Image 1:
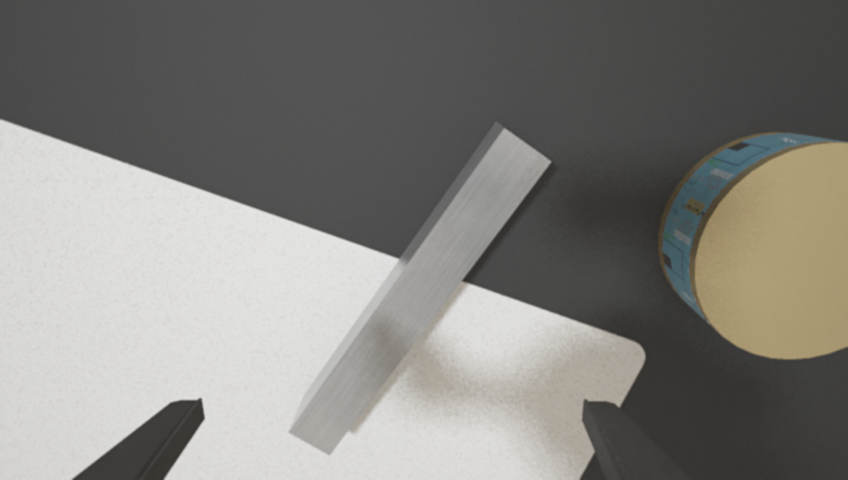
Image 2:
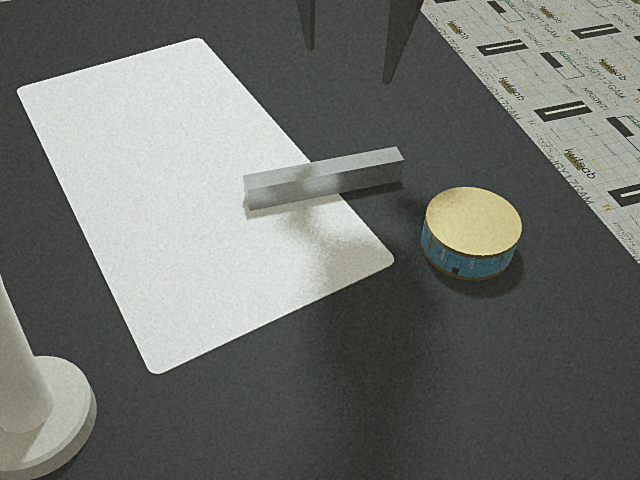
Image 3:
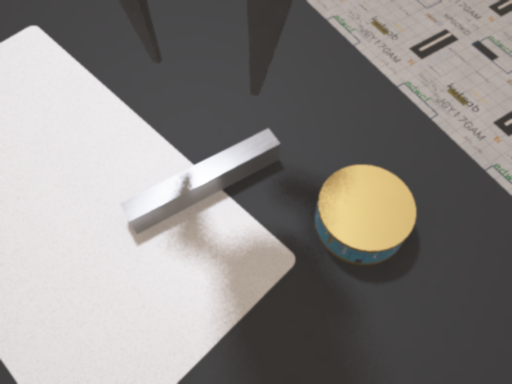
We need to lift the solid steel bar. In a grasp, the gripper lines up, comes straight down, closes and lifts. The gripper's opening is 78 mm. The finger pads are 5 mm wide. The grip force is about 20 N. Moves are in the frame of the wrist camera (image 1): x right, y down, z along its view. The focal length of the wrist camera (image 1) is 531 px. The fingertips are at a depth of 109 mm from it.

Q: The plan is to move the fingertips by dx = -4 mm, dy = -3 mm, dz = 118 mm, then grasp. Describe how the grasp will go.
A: It swings in the fingers, since they grip too far from its center of mass.
